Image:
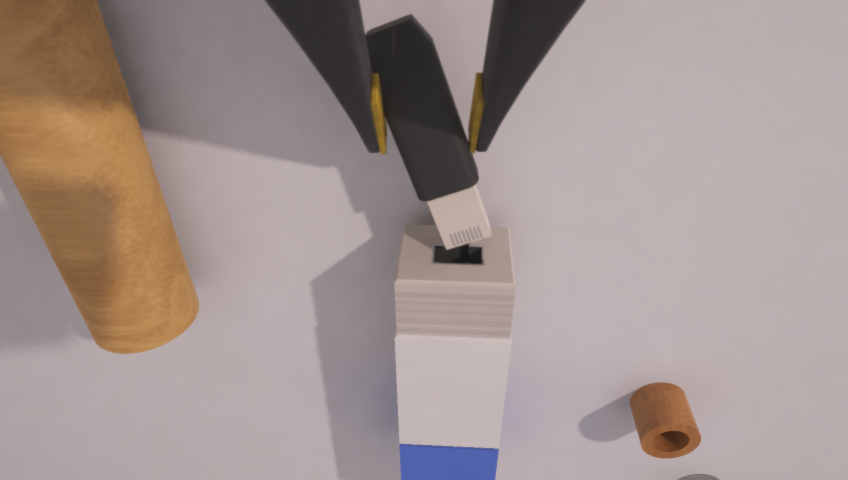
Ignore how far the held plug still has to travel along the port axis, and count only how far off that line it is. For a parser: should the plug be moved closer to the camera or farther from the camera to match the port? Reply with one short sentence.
It should be moved closer to the camera.

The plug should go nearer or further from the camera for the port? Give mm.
Nearer, 2.0 mm.

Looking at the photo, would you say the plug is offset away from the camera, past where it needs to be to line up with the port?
Yes

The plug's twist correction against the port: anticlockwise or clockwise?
The twist correction is clockwise.

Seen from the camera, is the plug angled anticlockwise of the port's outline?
Yes

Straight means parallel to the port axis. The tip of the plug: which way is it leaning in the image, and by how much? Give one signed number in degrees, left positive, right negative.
-20.5°

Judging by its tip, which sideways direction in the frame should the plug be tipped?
Left

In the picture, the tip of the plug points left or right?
right

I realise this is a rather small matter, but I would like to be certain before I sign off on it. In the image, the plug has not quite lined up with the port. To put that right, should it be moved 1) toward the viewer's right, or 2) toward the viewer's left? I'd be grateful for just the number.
2

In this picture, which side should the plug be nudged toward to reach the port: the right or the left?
It should be nudged toward the left.

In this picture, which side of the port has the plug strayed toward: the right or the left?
It has strayed toward the right.

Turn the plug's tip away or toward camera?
away
